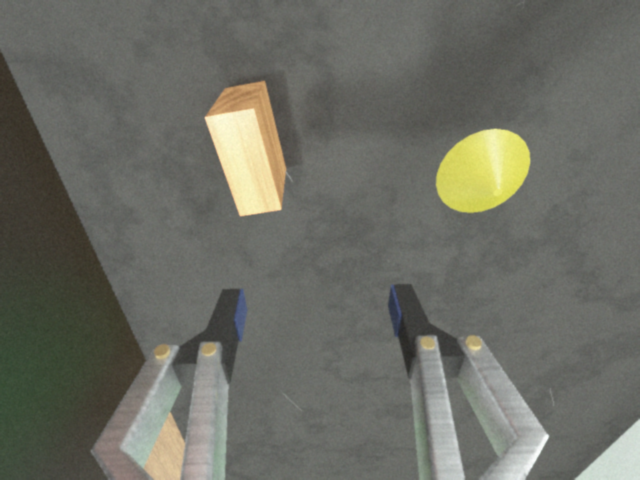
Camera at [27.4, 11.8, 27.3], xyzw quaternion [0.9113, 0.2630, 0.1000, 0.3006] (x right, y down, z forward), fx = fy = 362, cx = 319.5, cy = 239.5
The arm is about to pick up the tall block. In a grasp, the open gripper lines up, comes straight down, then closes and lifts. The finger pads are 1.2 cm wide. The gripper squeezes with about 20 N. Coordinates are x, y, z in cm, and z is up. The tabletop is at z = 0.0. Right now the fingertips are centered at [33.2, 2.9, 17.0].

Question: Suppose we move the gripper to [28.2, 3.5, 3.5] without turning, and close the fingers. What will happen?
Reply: It's held firmly, and lifts cleanly.

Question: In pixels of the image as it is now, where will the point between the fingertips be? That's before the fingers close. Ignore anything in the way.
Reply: [252, 110]

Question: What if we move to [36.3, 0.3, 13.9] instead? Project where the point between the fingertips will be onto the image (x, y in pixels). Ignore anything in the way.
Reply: [337, 304]

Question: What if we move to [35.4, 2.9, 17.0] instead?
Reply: [360, 316]
